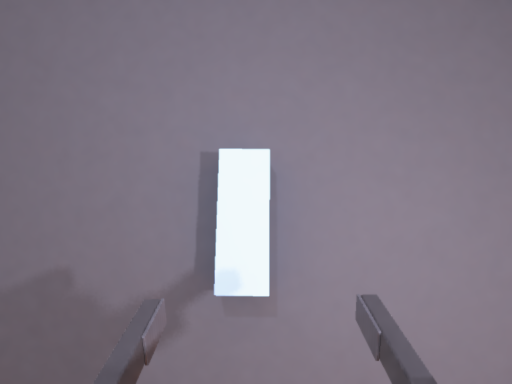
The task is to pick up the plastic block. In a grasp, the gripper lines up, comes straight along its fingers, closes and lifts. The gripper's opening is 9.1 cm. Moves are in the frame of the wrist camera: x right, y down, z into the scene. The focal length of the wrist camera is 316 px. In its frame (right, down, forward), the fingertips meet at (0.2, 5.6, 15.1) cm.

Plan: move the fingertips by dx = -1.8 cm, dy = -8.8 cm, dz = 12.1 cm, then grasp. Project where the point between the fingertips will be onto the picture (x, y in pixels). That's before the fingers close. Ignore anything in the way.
(237, 154)

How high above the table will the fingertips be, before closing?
4.9 cm

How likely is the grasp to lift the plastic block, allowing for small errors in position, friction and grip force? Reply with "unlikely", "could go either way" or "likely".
unlikely
